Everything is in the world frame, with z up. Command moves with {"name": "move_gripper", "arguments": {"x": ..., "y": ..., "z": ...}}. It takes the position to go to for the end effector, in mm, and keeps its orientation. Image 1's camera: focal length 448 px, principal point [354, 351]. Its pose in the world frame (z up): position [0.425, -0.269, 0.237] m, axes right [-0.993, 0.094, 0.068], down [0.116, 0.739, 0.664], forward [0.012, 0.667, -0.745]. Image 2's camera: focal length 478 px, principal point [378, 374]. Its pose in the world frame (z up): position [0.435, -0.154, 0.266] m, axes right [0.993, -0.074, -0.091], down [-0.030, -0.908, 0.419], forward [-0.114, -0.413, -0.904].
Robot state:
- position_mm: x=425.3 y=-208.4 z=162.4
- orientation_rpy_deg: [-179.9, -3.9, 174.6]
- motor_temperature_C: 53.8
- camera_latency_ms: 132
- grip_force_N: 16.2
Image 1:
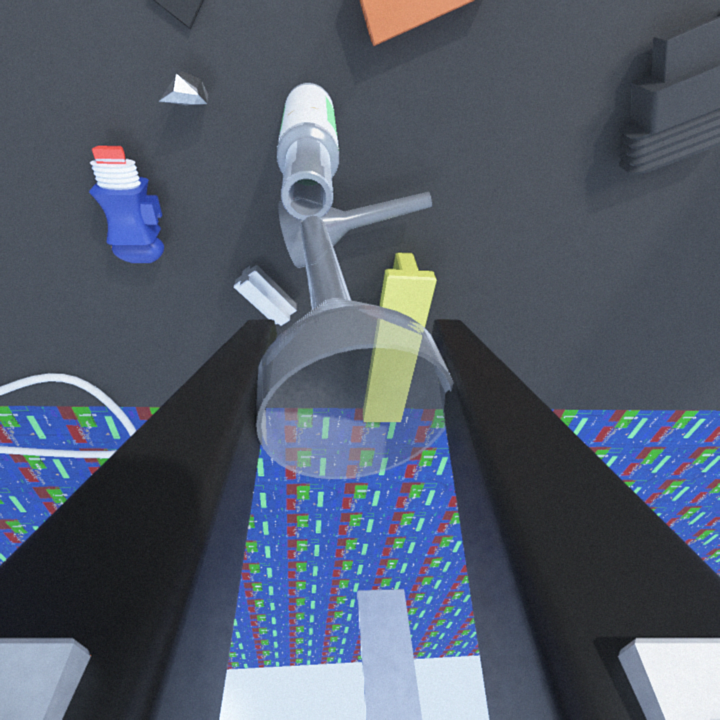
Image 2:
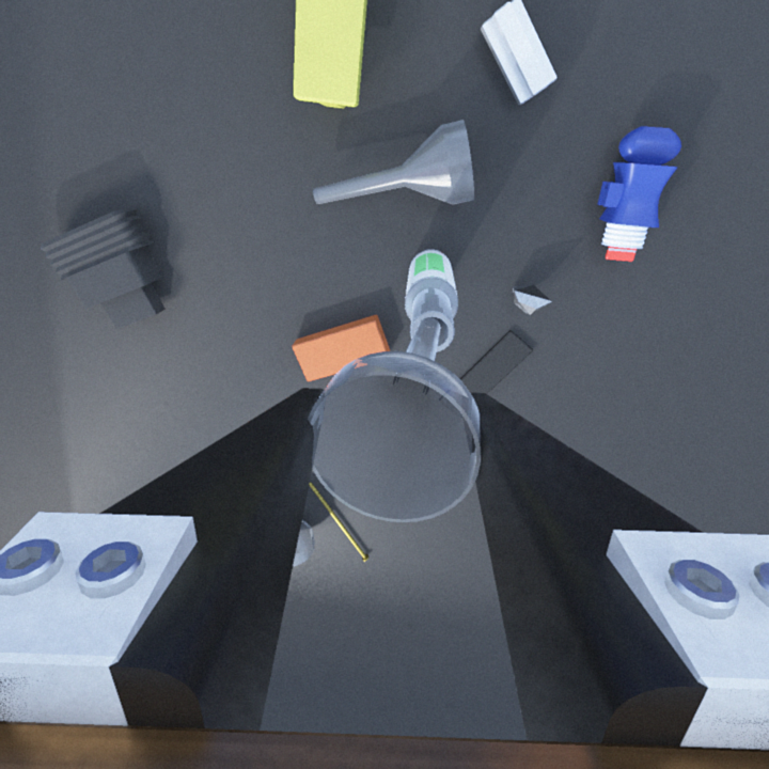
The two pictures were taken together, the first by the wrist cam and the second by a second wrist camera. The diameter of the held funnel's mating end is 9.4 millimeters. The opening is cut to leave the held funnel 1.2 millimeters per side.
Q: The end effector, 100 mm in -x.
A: {"name": "move_gripper", "arguments": {"x": 325.3, "y": -208.4, "z": 162.4}}
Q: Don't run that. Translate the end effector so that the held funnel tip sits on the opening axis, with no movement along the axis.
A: {"name": "move_gripper", "arguments": {"x": 426.3, "y": -213.6, "z": 162.4}}
